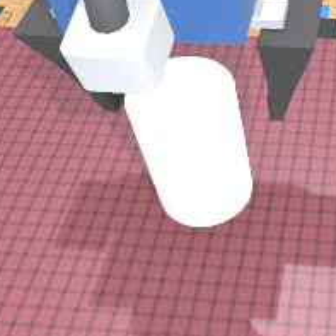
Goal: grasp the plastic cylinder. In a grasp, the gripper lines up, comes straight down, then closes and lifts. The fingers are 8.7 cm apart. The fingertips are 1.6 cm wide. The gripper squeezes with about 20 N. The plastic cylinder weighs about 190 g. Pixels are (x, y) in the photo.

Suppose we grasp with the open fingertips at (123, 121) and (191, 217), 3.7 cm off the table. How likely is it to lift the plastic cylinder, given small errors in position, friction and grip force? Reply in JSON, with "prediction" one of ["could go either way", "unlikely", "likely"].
{"prediction": "could go either way"}
